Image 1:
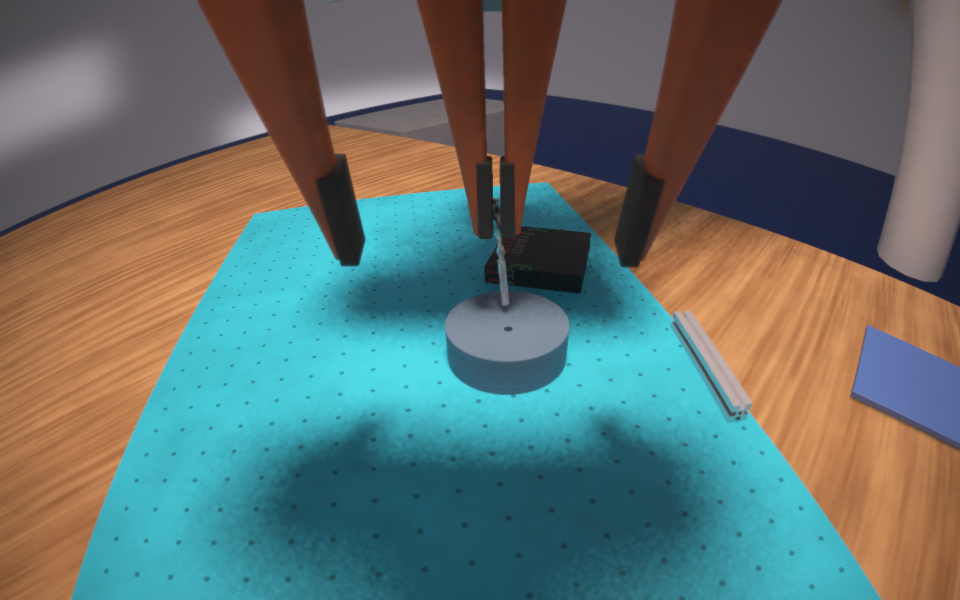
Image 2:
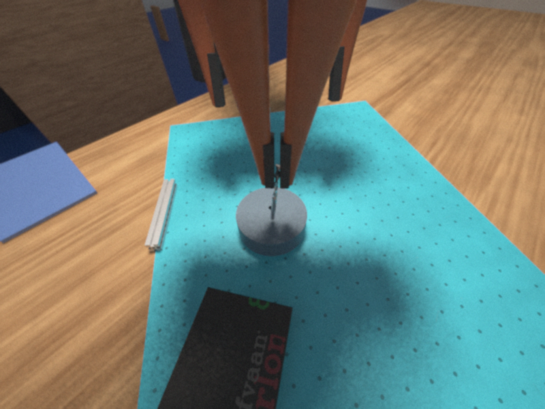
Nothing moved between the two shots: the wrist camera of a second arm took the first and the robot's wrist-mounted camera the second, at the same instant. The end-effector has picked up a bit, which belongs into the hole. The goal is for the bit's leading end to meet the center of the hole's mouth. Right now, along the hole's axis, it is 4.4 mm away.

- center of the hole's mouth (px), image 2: [270, 207]
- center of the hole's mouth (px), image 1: [508, 328]

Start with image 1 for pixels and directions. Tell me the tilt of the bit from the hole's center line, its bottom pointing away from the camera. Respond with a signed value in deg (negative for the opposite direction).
0
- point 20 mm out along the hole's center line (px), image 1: [508, 291]
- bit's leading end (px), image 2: [272, 218]
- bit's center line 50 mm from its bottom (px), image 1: [496, 205]
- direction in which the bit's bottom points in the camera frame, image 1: [0.11, 0.85, 0.52]

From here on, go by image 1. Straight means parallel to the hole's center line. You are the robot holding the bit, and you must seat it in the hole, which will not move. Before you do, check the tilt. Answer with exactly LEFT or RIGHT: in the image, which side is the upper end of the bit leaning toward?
LEFT

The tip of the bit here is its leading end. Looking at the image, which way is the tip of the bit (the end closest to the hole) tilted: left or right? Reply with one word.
right

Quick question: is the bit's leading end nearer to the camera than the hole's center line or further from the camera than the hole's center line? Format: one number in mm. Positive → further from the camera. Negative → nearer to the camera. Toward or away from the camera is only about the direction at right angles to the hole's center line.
14.2

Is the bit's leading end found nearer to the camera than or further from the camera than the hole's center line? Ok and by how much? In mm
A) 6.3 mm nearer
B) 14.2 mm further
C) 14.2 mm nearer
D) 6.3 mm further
B
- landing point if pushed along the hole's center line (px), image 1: [505, 312]

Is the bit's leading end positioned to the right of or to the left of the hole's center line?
left

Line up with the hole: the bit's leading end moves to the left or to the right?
right
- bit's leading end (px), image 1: [505, 304]
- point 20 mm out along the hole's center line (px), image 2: [270, 191]
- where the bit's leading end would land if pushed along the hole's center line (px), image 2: [272, 221]

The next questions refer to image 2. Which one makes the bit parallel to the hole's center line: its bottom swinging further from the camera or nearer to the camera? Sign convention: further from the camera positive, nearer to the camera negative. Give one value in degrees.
0
